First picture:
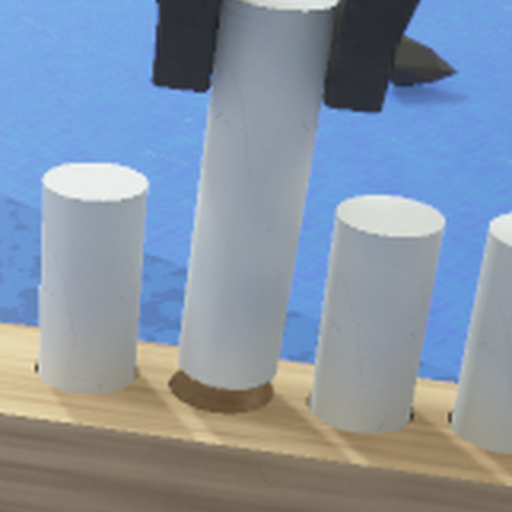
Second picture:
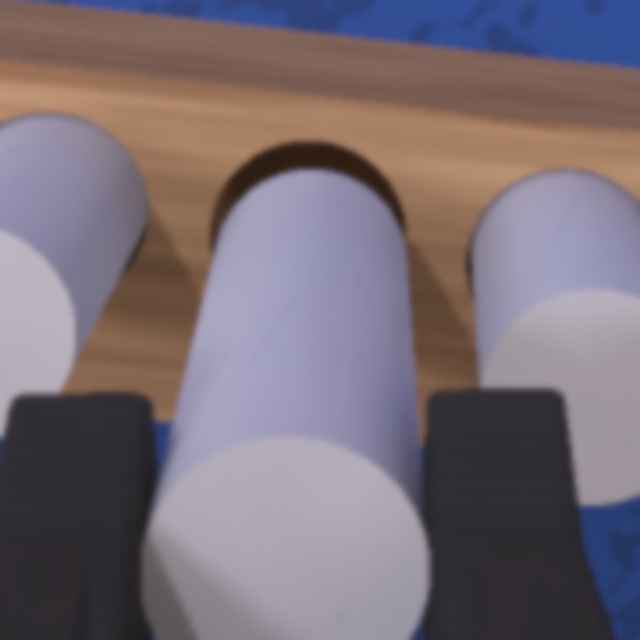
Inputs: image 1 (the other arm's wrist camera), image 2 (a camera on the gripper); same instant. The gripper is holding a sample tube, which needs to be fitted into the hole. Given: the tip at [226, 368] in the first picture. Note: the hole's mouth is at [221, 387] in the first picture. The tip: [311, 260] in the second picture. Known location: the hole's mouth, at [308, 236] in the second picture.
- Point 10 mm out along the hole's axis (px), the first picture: [225, 345]
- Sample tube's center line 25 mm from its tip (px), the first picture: [242, 257]
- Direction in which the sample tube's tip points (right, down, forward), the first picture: [-0.08, 0.84, 0.54]
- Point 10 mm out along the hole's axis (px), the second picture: [302, 262]
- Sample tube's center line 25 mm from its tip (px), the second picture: [304, 335]
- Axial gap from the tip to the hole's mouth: 5 mm
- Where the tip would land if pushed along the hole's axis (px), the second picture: [314, 246]
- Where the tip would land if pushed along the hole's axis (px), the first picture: [224, 390]
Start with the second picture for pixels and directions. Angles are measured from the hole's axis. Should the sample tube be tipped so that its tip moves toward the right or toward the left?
Its tip should move toward the right.
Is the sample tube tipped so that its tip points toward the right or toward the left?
Its tip points toward the left.
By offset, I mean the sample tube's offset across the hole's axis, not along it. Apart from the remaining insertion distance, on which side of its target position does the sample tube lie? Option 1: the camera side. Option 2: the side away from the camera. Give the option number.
2
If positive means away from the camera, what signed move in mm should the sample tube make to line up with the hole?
-1 mm
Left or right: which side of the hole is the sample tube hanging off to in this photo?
right
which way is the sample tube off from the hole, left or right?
right
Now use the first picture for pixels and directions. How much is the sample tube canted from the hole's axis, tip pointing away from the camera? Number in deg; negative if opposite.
0
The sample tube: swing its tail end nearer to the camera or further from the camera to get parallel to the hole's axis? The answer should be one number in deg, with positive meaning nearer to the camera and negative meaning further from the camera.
0
